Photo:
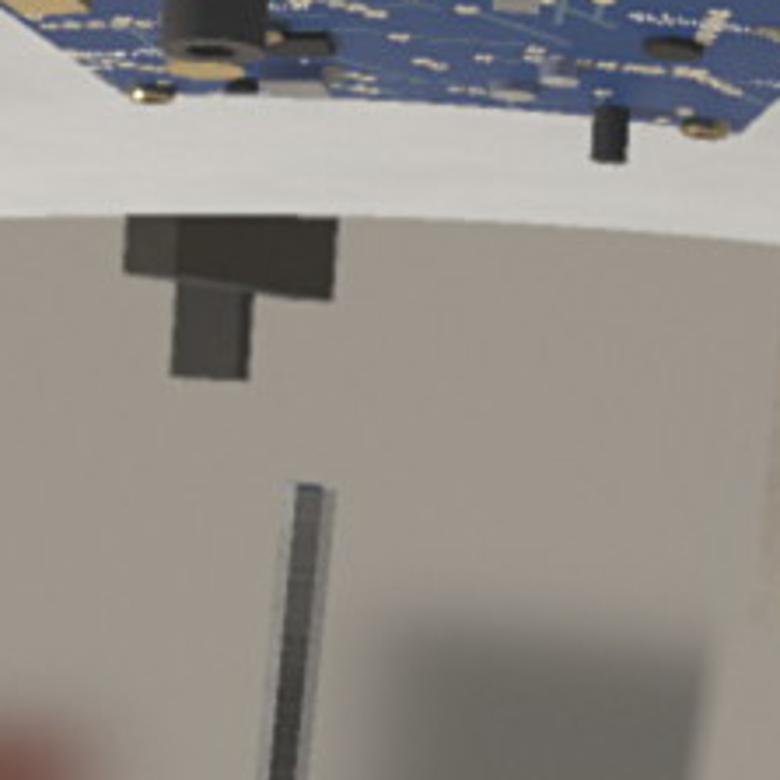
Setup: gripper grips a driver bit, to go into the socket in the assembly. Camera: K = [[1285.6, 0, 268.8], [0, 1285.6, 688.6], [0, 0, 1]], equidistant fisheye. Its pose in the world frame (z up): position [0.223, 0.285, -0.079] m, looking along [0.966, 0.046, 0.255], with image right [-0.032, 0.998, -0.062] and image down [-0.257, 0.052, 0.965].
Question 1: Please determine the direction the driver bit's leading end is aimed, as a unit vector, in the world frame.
[0.04, 0.03, -1.00]
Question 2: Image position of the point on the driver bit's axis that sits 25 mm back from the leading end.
(284,756)
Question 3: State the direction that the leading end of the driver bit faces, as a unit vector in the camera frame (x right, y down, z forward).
[0.09, -0.97, -0.21]
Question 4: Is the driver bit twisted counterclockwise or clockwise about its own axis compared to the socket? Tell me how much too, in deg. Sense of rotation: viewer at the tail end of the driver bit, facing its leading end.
Hard to tell from this view: somewhere between 13° clockwise and 17° counterclockwise. I'd look again from closer, or from another side.
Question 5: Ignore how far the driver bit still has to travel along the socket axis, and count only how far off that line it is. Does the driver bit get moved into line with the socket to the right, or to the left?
left
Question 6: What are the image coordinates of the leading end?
(310,483)
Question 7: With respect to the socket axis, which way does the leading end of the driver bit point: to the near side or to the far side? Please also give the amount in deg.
Far side, 2°
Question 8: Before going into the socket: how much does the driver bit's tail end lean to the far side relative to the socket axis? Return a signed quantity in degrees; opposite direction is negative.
-2
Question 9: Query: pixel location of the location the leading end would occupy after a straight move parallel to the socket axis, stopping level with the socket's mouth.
(337,61)
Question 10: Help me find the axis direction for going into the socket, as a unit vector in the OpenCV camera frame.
[0.06, -0.97, -0.25]
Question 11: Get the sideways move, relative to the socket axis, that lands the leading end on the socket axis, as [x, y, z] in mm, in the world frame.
[-0.2, -11.0, 0.0]
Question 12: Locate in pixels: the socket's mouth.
(212,52)
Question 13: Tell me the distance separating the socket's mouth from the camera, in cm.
11.6 cm
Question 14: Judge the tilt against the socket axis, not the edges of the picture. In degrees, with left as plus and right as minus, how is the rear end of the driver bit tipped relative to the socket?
+2°
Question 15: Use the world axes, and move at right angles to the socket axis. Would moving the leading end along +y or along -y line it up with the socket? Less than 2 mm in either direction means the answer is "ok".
-y
